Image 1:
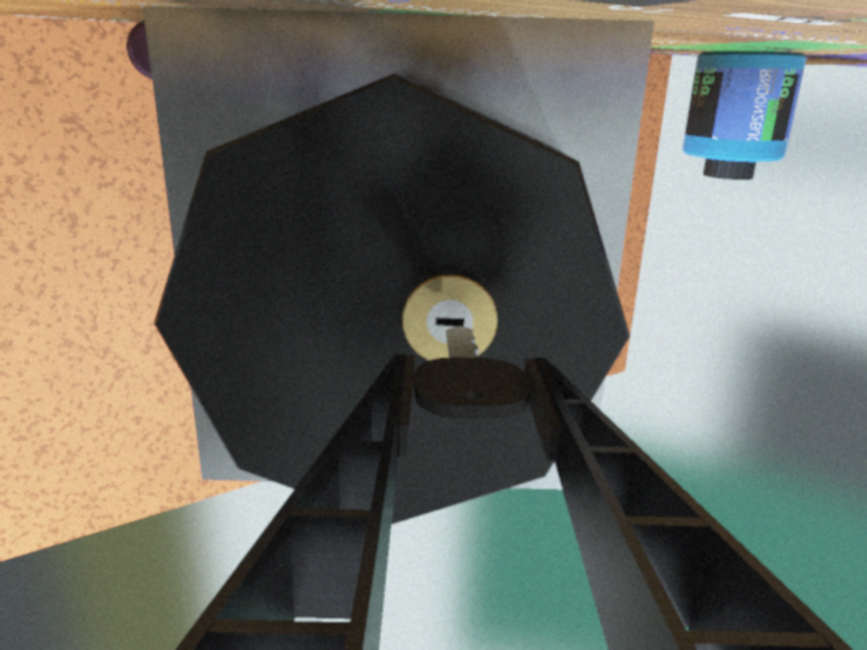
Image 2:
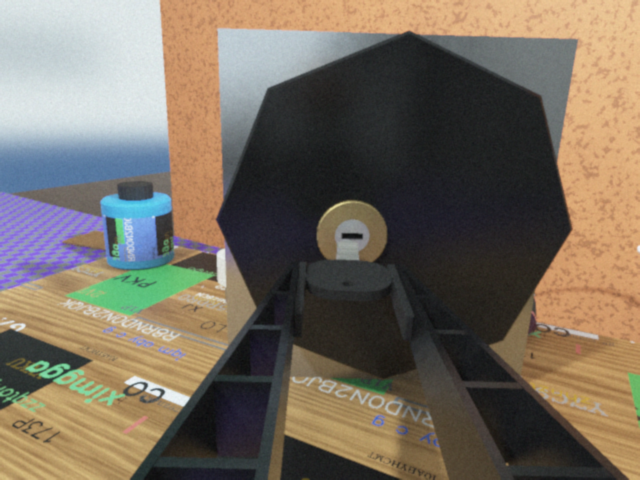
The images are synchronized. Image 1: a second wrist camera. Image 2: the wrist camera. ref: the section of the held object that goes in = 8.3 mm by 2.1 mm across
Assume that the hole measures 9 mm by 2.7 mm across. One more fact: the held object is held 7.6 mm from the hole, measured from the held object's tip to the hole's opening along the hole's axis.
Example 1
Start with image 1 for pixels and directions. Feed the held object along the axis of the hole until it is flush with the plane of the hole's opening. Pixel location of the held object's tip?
[458, 320]
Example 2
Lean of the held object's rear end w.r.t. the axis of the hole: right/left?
Right
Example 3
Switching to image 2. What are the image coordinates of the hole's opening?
[352, 236]
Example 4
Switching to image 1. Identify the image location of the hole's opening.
[449, 321]
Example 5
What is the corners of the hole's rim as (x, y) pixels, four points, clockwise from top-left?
[435, 317], [464, 318], [464, 326], [435, 325]
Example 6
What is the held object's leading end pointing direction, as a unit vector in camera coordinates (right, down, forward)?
[-0.03, -0.35, 0.94]
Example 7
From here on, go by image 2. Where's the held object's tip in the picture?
[346, 242]
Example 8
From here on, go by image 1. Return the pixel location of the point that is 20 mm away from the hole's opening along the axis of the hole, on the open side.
[451, 347]
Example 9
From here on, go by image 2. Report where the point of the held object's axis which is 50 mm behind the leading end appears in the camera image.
[348, 293]
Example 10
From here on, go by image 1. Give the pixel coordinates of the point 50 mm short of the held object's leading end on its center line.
[475, 408]
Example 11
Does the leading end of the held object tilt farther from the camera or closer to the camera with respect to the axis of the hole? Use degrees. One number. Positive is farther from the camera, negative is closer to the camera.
+1
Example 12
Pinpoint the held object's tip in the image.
[459, 329]
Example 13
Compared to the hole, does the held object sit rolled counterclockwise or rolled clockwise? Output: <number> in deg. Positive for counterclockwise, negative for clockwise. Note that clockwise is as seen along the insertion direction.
0
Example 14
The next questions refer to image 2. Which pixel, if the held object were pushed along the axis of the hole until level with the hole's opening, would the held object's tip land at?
[345, 237]
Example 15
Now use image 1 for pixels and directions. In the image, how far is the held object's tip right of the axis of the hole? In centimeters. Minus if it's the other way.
+0.3
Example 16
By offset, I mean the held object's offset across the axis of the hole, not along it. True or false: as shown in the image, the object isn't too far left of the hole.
True
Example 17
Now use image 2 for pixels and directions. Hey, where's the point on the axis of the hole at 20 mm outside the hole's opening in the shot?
[355, 251]
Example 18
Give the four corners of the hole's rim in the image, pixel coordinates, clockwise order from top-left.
[341, 232], [363, 233], [362, 239], [341, 239]
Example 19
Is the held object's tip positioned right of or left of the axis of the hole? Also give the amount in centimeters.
Left, 0.3 cm
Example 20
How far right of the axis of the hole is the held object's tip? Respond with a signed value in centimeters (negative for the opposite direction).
-0.3
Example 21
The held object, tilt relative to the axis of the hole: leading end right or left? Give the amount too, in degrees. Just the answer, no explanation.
Right, 2°
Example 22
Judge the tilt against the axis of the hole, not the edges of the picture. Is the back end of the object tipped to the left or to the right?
left
